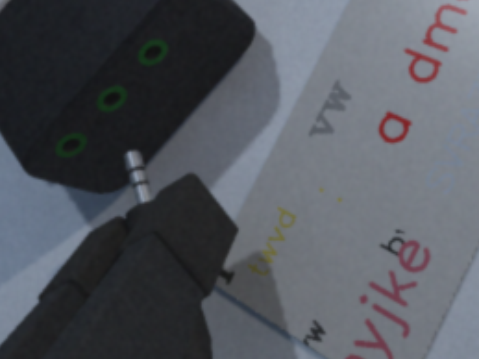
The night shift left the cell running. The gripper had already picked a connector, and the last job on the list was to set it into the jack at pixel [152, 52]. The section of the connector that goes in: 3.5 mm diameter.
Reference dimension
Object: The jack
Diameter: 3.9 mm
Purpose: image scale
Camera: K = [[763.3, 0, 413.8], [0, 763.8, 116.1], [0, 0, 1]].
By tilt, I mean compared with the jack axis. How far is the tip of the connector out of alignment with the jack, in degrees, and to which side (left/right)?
18 degrees, right

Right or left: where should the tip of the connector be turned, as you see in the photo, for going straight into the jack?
left

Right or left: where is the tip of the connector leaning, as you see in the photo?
right

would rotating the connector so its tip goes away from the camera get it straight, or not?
yes

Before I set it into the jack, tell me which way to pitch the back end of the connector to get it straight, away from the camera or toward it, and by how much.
Toward the camera by 8°

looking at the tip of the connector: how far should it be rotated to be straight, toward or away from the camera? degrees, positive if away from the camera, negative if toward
+8°

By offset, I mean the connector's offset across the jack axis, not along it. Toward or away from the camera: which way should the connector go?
Toward the camera

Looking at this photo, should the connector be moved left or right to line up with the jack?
It should be moved right.

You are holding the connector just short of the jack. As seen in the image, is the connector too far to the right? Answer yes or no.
No
